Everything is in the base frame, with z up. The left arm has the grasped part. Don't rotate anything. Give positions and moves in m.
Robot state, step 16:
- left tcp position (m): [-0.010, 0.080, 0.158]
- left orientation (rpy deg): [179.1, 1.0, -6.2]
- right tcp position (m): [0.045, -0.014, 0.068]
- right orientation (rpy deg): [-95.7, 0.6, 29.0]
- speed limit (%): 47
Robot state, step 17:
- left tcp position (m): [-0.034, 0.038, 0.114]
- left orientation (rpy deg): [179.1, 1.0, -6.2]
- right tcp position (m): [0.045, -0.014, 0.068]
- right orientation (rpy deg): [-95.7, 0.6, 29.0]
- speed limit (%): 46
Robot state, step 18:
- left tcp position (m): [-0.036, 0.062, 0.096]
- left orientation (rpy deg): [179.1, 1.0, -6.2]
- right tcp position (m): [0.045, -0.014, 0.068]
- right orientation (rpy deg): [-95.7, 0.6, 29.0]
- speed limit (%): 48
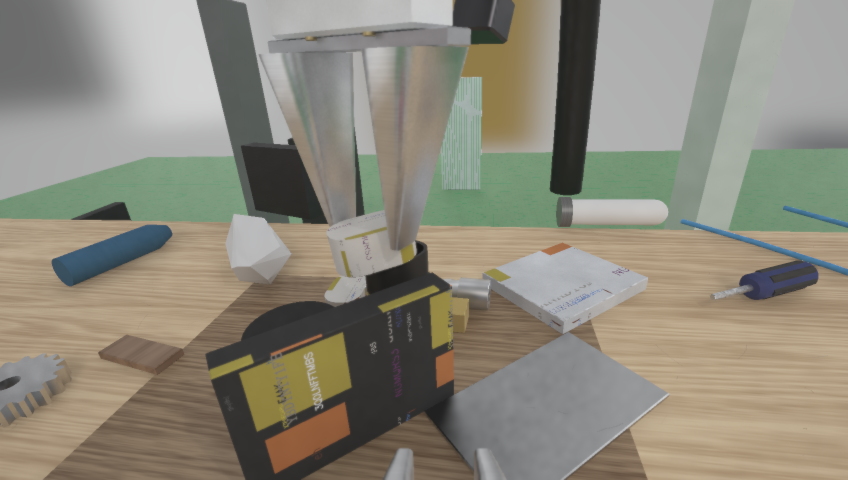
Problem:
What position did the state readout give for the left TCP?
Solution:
[-0.036, 0.062, 0.096]
